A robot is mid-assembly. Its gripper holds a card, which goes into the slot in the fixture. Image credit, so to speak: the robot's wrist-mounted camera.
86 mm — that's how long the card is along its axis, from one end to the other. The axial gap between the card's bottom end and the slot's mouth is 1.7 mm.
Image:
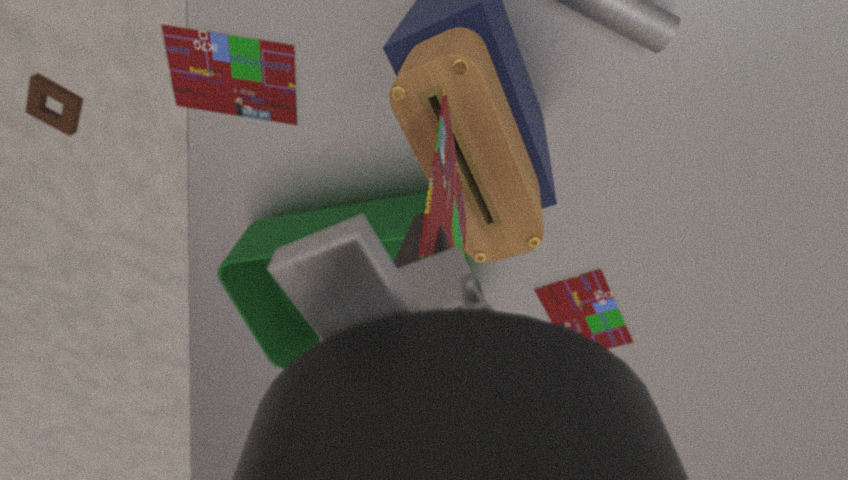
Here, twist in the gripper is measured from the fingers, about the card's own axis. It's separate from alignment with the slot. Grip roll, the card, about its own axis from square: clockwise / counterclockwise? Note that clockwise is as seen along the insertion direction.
Clockwise
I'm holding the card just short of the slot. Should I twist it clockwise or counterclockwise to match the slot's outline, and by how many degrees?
Counterclockwise, 16 degrees.
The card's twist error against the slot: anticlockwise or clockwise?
The twist error is clockwise.
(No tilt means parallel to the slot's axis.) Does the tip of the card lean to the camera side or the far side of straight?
It leans to the camera side, by 2°.
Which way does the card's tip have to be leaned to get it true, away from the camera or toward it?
Away
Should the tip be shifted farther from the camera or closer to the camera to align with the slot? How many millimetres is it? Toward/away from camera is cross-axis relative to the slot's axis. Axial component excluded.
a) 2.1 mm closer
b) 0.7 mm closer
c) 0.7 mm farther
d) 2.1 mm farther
d
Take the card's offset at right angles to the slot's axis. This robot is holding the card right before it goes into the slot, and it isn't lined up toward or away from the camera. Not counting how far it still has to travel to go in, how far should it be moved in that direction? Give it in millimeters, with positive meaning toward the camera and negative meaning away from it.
-2.1 mm
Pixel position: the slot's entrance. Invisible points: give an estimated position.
(463, 164)
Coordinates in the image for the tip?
(455, 160)
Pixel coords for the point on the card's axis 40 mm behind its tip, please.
(450, 225)
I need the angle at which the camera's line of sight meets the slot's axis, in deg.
28°
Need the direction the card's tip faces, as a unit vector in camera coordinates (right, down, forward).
[0.08, -0.61, 0.79]
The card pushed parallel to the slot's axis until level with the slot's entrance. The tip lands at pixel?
(456, 158)
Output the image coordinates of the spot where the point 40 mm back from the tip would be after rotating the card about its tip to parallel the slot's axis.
(445, 220)
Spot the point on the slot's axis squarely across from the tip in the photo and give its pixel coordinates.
(463, 166)
